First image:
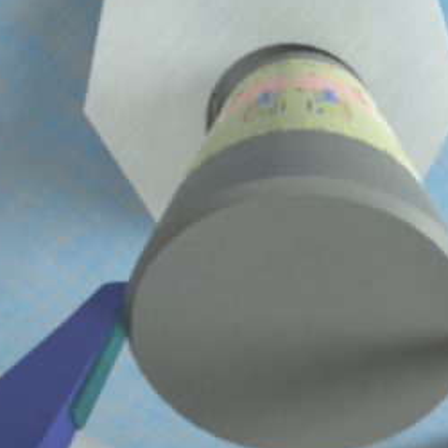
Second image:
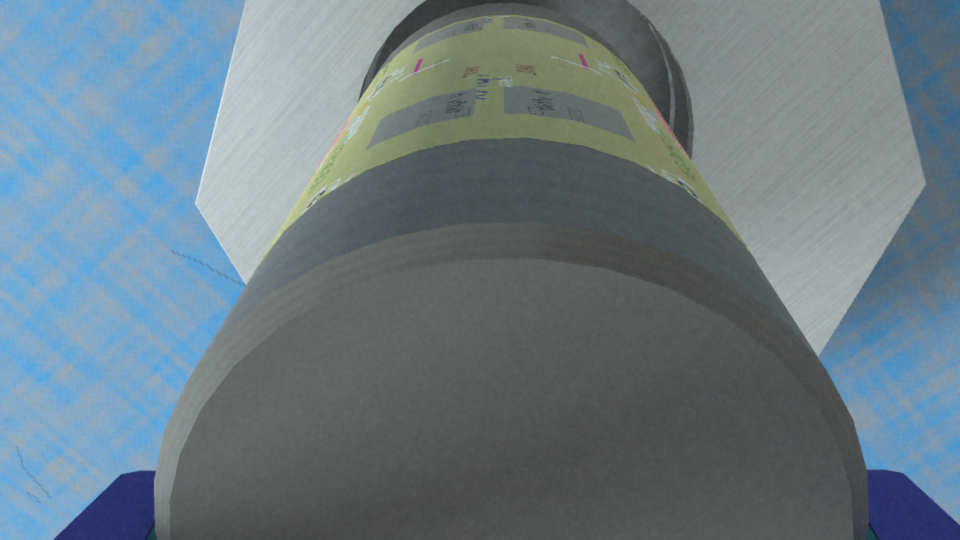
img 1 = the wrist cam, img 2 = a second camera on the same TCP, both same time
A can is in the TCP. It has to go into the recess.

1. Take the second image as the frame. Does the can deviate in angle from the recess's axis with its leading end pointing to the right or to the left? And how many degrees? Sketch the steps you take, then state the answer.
Leading end at (504, 154)
50 mm back along its center line: (505, 248)
If it were straight, that would be at (506, 248)
The difference has a component of 1.1 px to the left
At about 6.39 px/mm, that's 1.1 / 6.39 = 0.2 mm
Its rear end leans asin(0.2 / 50) = 0° that way
So: 0 deg

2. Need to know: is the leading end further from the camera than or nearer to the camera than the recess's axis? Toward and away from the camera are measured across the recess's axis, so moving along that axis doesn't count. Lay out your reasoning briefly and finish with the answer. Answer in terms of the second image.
The second image: leading end at (504, 154), recess at (523, 146)
The first image: leading end at (299, 127), recess at (289, 131)
Let g be the gap along the axis, d the offset away from the second image's camera, and s the offset to the right in the second image
s ≈ -4.0 mm
In the second image it looks 1.2 mm out along the axis: 0.29 g + 0.96 d + 0.04 s = 1.2
In the first image it looks -1.6 mm out along the axis: 0.32 g - 0.94 d + 0.12 s = -1.6
Solving: g = 0.4 mm, d = 1.3 mm
So: Further

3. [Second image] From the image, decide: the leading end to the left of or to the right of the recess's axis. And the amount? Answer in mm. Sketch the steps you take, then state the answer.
Leading end at (504, 154), recess at (523, 146)
Gap along the axis ≈ 0.2 mm
Pushed straight in, it lands at (504, 153)
Its miss has a component of 19.2 px to the left
Scale that way ≈ 4.8 px/mm
Offset = 19.2 / 4.8 = 4.0 mm
So: 4.0 mm left
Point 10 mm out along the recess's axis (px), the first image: (289, 139)
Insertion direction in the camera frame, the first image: [0.03, -0.42, 0.91]
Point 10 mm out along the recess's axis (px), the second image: (524, 161)
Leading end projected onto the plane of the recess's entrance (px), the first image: (299, 127)
